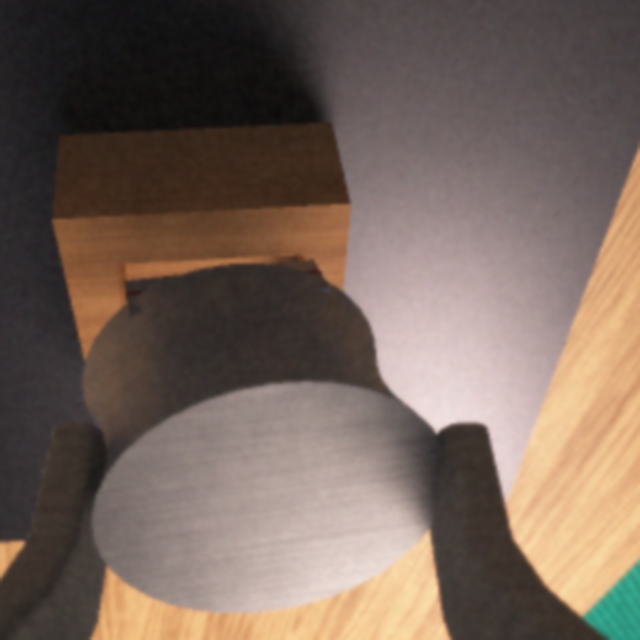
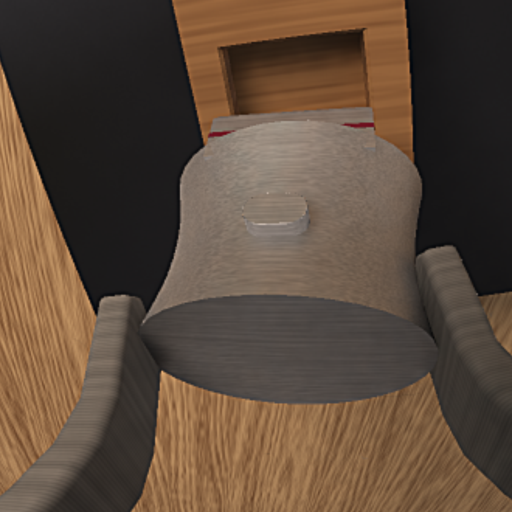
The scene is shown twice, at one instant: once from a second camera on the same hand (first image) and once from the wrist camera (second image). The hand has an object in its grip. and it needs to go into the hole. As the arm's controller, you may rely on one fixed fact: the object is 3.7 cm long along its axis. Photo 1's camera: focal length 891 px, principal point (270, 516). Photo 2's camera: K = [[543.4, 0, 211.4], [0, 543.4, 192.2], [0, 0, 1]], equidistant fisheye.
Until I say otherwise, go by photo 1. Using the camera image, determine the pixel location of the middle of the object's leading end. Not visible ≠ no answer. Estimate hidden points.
(224, 350)

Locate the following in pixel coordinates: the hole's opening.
(214, 330)

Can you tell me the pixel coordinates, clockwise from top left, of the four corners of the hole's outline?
(120, 268), (298, 258), (294, 382), (140, 392)

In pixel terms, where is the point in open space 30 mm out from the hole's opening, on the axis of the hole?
(226, 480)

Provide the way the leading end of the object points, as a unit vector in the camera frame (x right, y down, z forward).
[-0.19, -0.62, 0.76]

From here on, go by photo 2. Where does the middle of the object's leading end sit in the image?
(301, 166)

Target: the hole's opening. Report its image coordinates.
(301, 106)

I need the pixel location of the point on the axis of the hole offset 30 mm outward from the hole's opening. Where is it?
(308, 185)

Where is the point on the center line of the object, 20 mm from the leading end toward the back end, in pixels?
(294, 257)

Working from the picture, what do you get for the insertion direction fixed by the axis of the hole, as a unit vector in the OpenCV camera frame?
[0.12, -0.51, 0.85]

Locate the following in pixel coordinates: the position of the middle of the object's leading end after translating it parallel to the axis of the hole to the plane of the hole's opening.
(299, 138)

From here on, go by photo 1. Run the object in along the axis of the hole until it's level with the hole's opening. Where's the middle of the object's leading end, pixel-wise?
(220, 297)

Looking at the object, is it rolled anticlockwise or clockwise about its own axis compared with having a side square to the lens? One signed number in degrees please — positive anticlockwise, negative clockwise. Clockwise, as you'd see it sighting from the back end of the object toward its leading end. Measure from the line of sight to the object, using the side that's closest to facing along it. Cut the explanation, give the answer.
-12

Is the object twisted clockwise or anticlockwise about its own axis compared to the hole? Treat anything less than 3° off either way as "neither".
neither

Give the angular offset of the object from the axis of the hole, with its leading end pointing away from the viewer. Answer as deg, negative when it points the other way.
15

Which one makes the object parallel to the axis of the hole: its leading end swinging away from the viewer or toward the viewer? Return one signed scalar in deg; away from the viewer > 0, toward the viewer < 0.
-15

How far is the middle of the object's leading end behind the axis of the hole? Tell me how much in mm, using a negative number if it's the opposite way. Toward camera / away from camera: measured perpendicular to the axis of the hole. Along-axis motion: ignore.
-6.6

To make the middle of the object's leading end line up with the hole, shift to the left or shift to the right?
Left

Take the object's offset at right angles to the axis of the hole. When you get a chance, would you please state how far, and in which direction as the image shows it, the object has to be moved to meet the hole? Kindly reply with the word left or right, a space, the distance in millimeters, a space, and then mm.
left 1.3 mm

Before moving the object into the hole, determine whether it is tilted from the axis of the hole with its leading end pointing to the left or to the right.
Left

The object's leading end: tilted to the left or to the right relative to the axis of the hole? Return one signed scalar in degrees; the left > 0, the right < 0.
6

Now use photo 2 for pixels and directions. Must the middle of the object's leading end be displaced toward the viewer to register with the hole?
Yes
